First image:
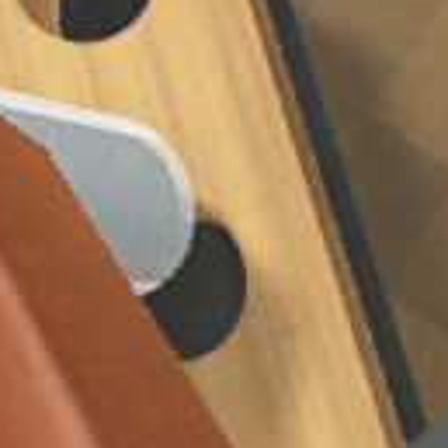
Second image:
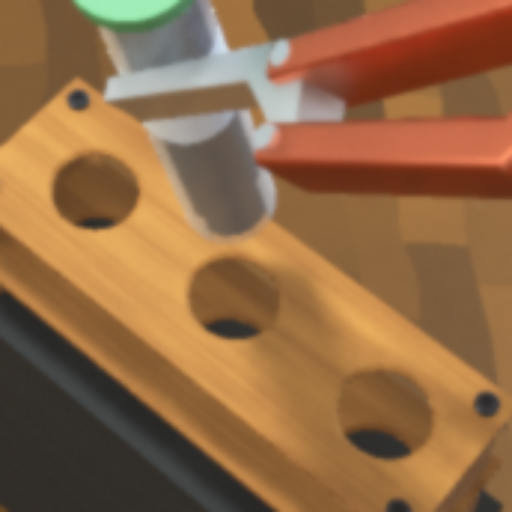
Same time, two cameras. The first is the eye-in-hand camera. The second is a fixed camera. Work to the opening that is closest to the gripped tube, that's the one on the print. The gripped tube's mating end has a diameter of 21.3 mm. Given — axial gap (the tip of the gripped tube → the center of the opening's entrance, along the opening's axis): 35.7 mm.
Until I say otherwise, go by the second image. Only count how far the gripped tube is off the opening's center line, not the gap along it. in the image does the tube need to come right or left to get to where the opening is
right
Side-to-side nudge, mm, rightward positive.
2.5 mm
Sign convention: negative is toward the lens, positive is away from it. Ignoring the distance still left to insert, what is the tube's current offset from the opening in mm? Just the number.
4.3
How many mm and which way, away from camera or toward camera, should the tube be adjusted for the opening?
4.3 mm toward the camera.
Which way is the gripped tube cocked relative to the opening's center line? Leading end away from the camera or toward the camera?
away
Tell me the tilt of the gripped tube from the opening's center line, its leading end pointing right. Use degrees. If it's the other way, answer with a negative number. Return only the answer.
9
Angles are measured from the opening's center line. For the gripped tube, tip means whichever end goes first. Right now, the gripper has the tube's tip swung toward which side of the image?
Right
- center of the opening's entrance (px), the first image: (164, 276)
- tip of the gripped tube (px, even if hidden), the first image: (117, 207)
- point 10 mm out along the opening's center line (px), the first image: (150, 269)
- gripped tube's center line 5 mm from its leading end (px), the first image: (98, 204)
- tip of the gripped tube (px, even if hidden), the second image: (229, 200)
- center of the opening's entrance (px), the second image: (234, 296)
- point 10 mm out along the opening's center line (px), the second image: (235, 275)
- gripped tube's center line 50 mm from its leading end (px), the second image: (196, 116)
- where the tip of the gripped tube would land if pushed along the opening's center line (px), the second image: (225, 279)
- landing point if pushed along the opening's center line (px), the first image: (169, 239)
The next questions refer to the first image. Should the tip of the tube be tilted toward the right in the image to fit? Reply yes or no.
no
